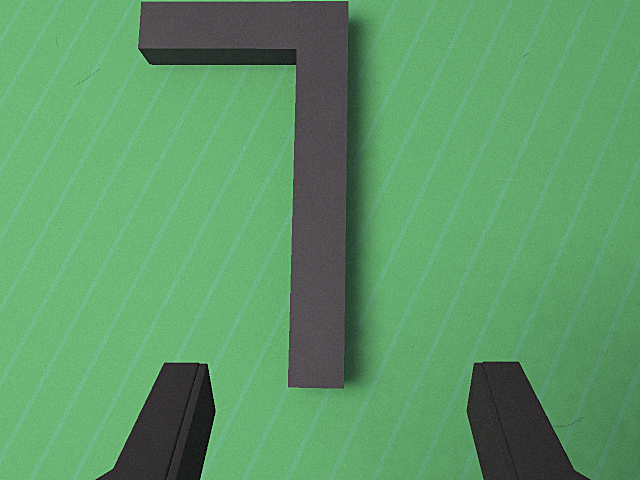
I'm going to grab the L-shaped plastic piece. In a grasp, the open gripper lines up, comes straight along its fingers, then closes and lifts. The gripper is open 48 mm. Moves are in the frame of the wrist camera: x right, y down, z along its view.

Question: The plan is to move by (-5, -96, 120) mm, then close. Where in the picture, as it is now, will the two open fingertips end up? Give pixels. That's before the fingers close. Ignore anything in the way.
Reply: (255, 68) and (376, 66)

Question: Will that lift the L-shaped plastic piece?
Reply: No.

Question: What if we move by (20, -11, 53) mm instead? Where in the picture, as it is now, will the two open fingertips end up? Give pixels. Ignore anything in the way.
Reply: (320, 300) and (493, 299)

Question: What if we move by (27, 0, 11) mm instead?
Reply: (350, 373) and (585, 373)

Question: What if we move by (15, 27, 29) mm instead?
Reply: (298, 470) and (501, 470)

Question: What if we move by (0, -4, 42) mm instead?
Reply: (242, 331) and (427, 330)
